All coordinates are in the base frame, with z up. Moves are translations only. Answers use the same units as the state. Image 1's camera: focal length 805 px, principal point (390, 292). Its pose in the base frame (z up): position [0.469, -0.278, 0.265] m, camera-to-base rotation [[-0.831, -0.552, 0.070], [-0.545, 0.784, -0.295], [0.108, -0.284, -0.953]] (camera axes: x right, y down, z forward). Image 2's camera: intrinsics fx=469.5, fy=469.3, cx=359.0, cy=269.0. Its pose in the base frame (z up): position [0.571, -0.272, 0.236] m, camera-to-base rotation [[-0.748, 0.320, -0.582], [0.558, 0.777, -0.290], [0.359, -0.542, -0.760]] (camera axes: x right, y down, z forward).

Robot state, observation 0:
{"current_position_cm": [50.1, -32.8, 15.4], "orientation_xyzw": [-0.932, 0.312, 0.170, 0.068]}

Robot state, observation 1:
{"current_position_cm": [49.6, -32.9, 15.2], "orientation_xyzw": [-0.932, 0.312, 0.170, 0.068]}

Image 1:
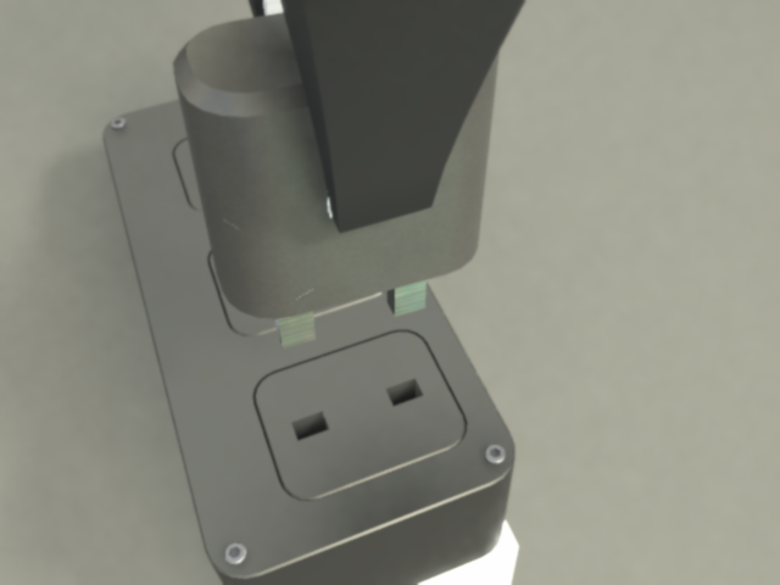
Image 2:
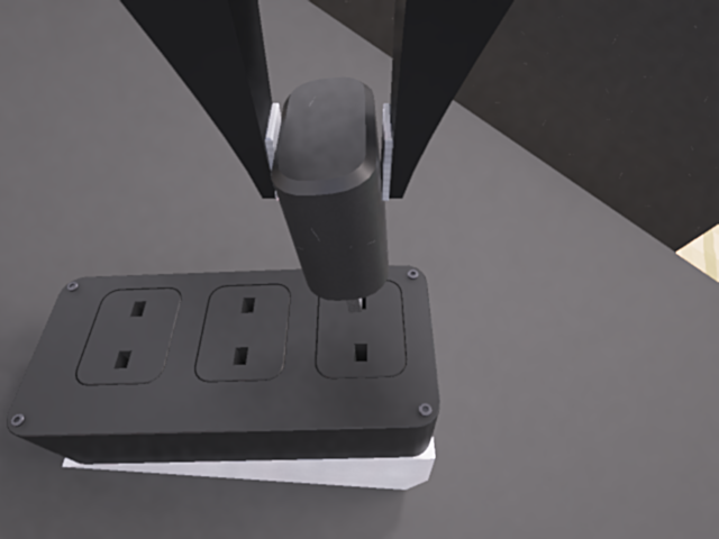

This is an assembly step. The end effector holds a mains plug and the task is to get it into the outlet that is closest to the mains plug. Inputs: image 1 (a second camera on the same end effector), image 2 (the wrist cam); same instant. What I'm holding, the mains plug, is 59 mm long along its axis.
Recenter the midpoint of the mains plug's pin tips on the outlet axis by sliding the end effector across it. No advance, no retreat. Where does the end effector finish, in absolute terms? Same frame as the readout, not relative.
[49.7, -32.8, 15.2]
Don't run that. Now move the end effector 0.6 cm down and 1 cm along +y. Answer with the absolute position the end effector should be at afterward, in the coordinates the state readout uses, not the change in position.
[49.6, -31.9, 14.6]
